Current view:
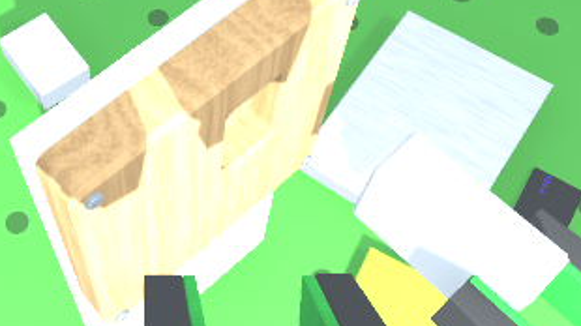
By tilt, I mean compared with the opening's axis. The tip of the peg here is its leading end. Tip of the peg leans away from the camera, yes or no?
No
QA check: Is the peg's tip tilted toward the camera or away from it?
The tip is tilted 2° toward the camera.
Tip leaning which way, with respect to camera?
Toward the camera.
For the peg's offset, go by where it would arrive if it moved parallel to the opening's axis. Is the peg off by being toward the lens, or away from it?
Away from the lens, 17.5 mm.
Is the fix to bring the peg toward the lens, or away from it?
Toward the lens, 17.5 mm.
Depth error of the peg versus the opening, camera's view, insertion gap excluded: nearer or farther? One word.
farther
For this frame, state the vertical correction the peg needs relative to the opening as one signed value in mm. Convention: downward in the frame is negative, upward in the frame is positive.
-14.2 mm
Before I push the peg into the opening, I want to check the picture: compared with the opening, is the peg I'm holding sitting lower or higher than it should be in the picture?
higher
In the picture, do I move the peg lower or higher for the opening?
Move it lower in the picture.
